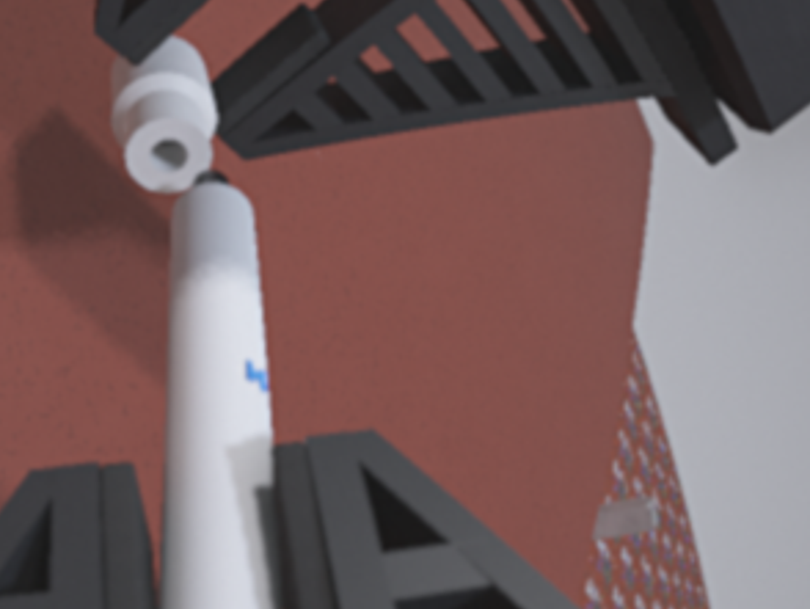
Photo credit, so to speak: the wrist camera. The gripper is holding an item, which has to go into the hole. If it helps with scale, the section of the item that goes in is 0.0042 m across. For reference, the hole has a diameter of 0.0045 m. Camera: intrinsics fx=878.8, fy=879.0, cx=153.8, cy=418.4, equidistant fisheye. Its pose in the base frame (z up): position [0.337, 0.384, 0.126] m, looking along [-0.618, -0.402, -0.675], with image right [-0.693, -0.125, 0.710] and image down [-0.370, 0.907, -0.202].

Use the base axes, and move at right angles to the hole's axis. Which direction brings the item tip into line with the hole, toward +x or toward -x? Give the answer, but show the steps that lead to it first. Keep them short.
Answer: Move to the right ≈ -4.1 mm, along [-0.57, -0.23, 0.79]
Move away from the viewer ≈ -2.1 mm, along [-0.81, 0.31, -0.50]
x: -4.1 × -0.57 + -2.1 × -0.81 = 4.0 mm
=> +x
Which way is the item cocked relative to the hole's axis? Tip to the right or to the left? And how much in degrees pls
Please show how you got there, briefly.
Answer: Tip at (211, 184)
50 mm back along its center line: (219, 564)
If it were straight, that would be at (281, 561)
The difference has a component of 61.7 px to the left
At about 14.4 px/mm, that's 61.7 / 14.4 = 4.3 mm
Its rear end leans asin(4.3 / 50) = 5° that way, so its tip points to the right
=> right, 5 degrees
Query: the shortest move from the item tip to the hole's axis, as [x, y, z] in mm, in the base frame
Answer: [4.0, 0.3, -2.2]
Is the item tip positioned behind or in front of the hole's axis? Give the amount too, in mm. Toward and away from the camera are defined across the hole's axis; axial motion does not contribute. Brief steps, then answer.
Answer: Tip at (211, 184), hole at (168, 156)
Gap along the axis ≈ 4.4 mm
Pushed straight in, it lands at (207, 165)
Its miss has a component of 15.7 px away from the viewer
Scale that way ≈ 7.53 px/mm
Offset = 15.7 / 7.53 = 2.1 mm
=> behind, 2.1 mm
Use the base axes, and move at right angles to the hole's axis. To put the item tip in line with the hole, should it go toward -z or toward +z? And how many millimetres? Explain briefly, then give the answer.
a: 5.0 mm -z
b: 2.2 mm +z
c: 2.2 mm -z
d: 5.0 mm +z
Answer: Move to the right ≈ -4.1 mm, along [-0.57, -0.23, 0.79]
Move away from the viewer ≈ -2.1 mm, along [-0.81, 0.31, -0.50]
z: -4.1 × 0.79 + -2.1 × -0.5 = -2.2 mm
=> c
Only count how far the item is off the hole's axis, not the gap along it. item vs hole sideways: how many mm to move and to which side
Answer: 4.1 mm, left
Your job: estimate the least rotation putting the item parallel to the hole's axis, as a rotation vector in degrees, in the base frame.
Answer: [4, -2, 3]
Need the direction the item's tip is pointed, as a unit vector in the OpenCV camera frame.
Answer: [0.04, -0.72, 0.69]
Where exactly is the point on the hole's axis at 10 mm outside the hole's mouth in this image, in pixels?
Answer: (175, 201)
